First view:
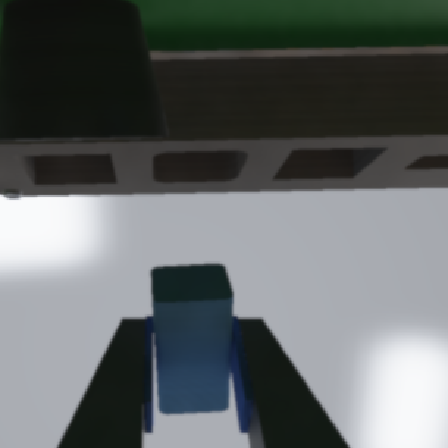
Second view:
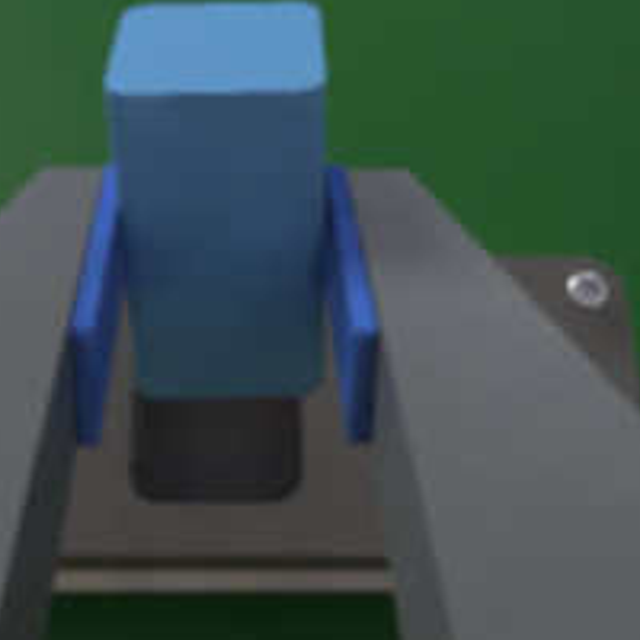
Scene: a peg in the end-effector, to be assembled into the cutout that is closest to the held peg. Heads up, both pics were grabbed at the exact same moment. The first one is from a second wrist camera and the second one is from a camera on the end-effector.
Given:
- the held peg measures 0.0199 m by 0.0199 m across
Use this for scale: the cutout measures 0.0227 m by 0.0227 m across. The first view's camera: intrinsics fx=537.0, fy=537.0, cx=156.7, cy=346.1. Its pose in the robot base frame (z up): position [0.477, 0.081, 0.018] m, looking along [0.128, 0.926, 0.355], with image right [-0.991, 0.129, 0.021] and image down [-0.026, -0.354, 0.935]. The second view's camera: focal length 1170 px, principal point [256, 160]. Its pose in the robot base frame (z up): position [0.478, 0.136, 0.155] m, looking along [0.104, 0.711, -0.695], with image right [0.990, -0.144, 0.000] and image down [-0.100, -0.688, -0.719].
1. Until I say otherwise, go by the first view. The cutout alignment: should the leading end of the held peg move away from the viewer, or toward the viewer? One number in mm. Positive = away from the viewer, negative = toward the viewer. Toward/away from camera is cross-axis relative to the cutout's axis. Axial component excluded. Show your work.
The first view: tip at [190, 282], cutout at [197, 167]
The second view: tip at [232, 336], cutout at [217, 414]
Let g be the gap along the axis, d the offset away from the first view's camera, and s the offset to the right in the first view
s ≈ -2.7 mm
In the first view it looks 27.4 mm out along the axis: 0.95 g + 0.32 d = 27.4
In the second view it looks 8.2 mm out along the axis: 0.22 g + 0.97 d + 0.06 s = 8.2
Solving: g = 28.1 mm, d = 2.3 mm
Final answer: -2.3
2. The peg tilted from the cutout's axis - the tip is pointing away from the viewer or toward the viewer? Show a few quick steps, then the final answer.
If it were straight, the peg would be seen about 83° from end-on
It's seen about 118° from end-on
Its back end leans 118 - 83 = 35° away from the viewer, so its tip points toward the viewer
Final answer: toward
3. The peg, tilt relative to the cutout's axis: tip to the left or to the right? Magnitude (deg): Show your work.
Tip at [190, 282]
30 mm back along its center line: [191, 375]
If it were straight, that would be at [193, 399]
The difference has a component of 1.9 px to the left
At about 3.71 px/mm, that's 1.9 / 3.71 = 0.5 mm
Its back end leans asin(0.5 / 30) = 1° that way, so its tip points to the right
Final answer: right, 1°
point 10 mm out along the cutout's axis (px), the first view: [198, 207]
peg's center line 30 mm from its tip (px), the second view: [220, 95]
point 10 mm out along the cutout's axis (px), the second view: [214, 396]
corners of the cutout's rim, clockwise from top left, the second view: [134, 331], [301, 331], [304, 503], [126, 503]
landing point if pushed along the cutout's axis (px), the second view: [236, 396]
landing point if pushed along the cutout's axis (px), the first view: [187, 171]
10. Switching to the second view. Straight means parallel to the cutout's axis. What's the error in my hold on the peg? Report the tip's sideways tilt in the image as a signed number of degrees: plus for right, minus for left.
2°
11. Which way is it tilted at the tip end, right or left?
right
